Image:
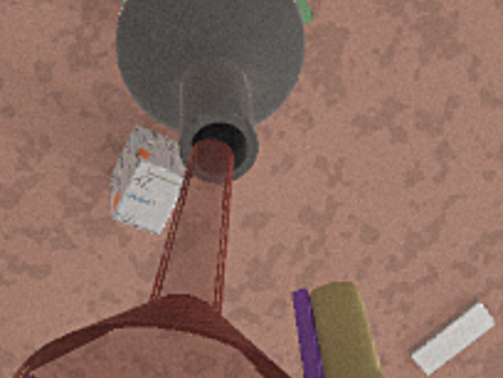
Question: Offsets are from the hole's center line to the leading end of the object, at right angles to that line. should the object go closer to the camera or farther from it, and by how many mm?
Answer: farther from the camera, 2.6 mm
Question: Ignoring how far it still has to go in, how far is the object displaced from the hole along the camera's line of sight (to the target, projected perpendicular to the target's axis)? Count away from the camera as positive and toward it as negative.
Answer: -2.6 mm
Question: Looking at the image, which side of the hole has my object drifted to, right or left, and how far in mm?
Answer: Left, 1.5 mm
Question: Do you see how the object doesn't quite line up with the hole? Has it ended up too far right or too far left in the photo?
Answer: It's ended up too far left.
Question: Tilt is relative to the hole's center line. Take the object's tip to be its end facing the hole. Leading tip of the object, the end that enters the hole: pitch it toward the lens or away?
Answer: Away
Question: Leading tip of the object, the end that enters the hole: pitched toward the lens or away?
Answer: Toward the lens
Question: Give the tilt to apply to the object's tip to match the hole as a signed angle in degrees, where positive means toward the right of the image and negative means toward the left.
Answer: -6°
